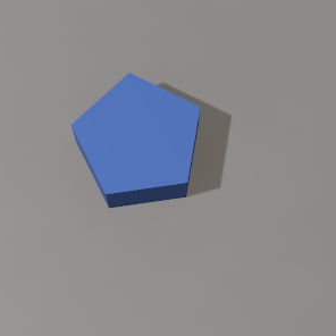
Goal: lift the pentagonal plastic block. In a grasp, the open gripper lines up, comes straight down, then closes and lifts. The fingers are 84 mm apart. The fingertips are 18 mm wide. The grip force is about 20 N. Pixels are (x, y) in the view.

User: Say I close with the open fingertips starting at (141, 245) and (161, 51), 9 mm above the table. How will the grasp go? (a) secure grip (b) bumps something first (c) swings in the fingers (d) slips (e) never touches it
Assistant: a
